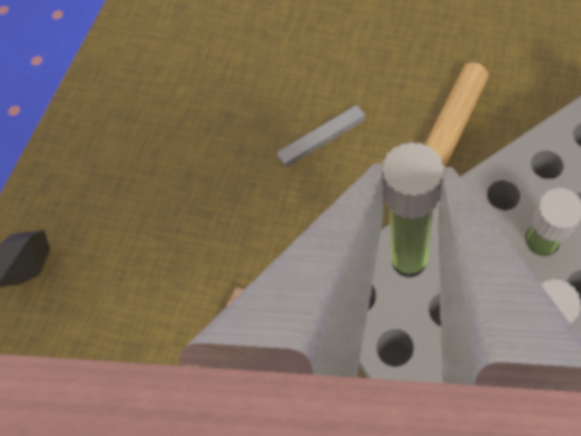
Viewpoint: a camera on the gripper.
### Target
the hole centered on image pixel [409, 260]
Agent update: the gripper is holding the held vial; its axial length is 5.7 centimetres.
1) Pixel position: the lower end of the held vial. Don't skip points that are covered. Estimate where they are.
[409, 256]
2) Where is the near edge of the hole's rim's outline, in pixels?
[408, 277]
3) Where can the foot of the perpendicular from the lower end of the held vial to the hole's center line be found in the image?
[410, 226]
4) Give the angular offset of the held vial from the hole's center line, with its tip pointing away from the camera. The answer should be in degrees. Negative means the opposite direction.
-4
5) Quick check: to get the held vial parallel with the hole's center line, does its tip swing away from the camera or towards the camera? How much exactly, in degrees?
4° away
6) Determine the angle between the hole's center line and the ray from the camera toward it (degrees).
19
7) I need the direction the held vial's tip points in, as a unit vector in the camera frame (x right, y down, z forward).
[0.01, 0.49, 0.87]
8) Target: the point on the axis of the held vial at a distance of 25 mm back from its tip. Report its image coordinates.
[410, 224]
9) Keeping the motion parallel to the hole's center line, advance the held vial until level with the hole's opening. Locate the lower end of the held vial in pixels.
[408, 287]
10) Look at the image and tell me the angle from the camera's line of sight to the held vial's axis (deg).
23
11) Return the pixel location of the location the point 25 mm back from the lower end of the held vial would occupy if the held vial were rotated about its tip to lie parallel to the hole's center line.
[410, 229]
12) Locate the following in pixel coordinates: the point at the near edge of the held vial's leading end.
[408, 272]
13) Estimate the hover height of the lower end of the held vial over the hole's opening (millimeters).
35.7
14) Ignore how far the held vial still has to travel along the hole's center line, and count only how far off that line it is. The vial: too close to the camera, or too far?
Too close
